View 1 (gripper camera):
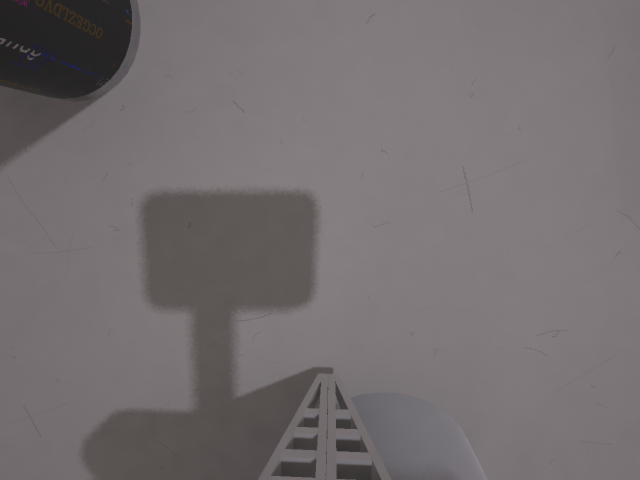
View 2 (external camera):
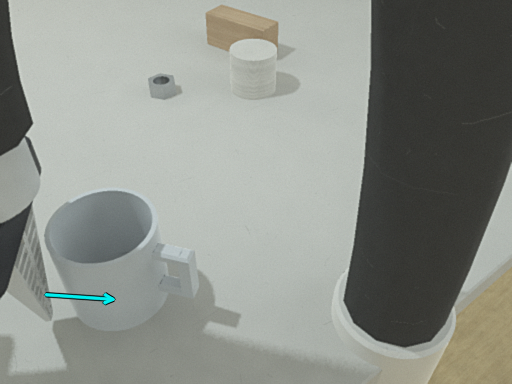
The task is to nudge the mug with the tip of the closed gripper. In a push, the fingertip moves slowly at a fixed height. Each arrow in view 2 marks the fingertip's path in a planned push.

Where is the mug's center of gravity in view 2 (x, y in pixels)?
[121, 265]

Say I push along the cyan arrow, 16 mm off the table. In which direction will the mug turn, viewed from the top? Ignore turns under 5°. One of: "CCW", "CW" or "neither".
CCW
